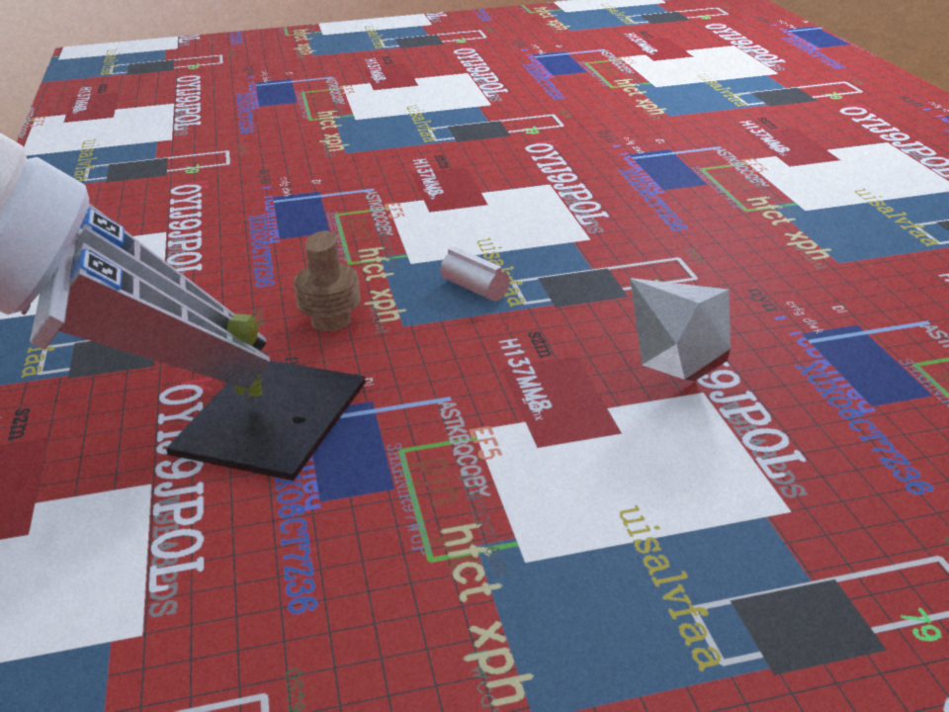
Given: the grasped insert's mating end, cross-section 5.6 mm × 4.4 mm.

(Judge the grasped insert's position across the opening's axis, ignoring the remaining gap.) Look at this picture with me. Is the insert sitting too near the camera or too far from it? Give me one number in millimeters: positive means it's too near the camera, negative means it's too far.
-16.6 mm
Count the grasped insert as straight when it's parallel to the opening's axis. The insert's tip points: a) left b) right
a
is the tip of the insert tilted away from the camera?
no
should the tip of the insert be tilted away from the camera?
yes
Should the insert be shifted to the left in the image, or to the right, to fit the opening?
It should be shifted to the right.
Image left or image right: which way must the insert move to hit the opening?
Image right
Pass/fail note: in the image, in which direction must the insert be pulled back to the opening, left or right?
Right
